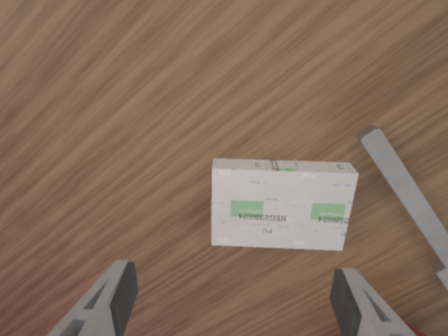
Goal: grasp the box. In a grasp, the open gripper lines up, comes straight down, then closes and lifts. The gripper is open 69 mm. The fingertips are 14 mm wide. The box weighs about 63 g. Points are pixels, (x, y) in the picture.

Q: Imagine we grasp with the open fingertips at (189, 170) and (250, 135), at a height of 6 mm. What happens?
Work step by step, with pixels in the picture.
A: Way in: clear.
The fingers overlap it by 15 mm from their tips.
They only catch its edge, so the first finger pushes it aside.
Answer: A finger catches its edge, and pushes it aside.
